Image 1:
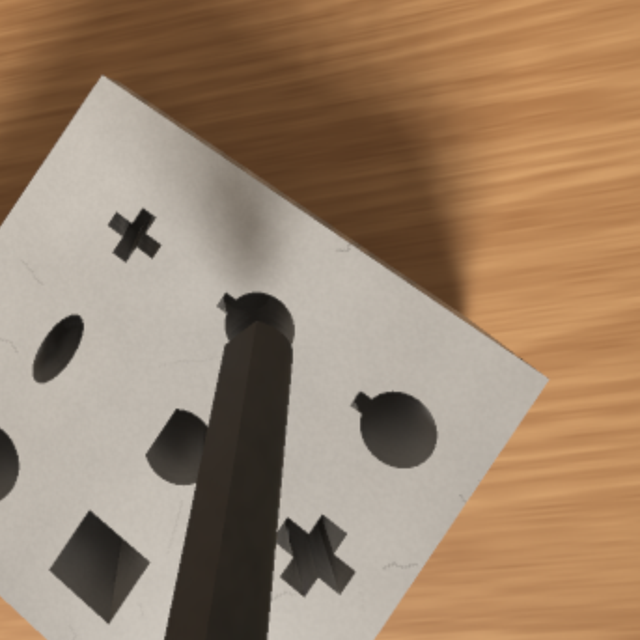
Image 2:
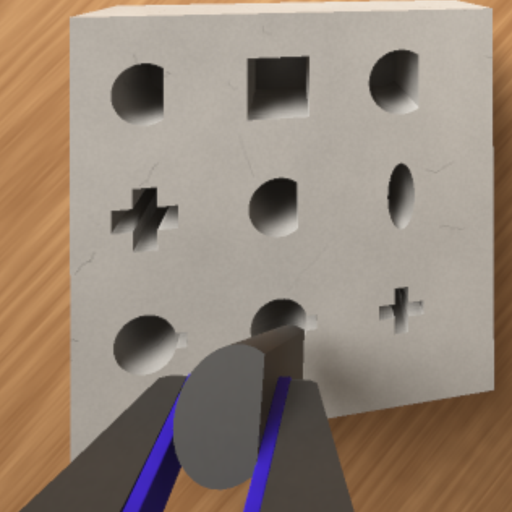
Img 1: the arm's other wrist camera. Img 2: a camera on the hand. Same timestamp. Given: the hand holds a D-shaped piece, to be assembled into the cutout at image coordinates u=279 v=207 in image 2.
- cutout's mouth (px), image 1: (179, 446)
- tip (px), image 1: (256, 344)
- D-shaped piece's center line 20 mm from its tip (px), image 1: (237, 472)
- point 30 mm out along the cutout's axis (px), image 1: (175, 582)
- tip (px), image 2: (287, 360)
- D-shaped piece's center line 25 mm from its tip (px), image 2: (270, 375)
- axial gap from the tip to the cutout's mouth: 0.99 cm
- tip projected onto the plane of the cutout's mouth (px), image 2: (287, 324)
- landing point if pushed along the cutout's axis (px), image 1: (250, 322)
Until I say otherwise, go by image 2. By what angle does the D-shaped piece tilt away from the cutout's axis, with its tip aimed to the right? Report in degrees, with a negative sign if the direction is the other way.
6.5
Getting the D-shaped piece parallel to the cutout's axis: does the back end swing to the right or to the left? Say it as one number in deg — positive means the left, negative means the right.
-6.5
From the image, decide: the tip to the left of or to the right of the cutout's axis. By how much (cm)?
right, 0.24 cm
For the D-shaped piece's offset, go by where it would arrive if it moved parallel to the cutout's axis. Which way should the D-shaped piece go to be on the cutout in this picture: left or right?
left
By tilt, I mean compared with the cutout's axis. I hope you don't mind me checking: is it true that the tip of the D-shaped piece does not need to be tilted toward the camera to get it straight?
No
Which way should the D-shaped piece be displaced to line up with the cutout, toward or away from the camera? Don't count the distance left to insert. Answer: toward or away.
toward
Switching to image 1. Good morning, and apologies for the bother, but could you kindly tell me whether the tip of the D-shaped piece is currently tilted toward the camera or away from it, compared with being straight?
Toward
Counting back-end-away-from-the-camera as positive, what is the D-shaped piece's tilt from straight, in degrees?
31.6 degrees
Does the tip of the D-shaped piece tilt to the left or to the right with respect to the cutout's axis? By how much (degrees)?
right, 16.2°
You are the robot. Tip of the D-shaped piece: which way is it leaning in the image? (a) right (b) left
a
